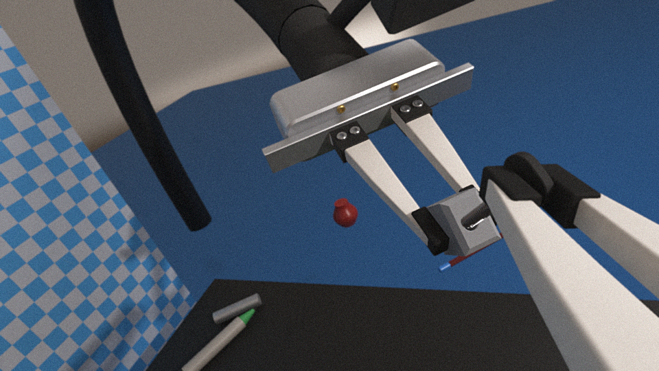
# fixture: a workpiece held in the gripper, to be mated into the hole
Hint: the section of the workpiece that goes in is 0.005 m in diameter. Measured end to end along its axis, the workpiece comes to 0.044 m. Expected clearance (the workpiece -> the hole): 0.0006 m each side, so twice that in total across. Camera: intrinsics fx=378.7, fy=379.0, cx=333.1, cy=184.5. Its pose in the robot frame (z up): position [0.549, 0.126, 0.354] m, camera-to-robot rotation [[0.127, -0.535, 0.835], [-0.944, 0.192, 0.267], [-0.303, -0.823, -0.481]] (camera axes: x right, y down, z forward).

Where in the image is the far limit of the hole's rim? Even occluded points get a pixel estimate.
(477, 222)

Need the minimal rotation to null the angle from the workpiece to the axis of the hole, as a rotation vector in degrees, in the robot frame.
[0, -13, -8]

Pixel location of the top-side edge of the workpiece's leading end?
(464, 216)

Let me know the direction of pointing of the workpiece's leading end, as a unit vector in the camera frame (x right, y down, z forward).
[-0.13, 0.40, 0.91]

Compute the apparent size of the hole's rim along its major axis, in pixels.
15

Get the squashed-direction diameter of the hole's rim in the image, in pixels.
14

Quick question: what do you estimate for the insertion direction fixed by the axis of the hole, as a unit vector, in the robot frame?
[0.73, 0.36, -0.58]

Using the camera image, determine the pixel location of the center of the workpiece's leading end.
(466, 222)

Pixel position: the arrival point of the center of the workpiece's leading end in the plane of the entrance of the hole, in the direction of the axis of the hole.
(455, 224)

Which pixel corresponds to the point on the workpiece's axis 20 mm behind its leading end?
(493, 203)

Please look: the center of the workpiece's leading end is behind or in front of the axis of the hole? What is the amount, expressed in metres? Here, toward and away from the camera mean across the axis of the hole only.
0.006 m in front

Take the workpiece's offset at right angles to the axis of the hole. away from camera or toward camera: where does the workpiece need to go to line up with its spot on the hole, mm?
away from camera, 6 mm

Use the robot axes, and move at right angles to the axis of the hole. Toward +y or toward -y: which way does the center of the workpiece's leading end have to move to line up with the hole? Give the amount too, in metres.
0.006 m -y

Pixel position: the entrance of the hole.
(470, 223)

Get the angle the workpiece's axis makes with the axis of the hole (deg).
15.6
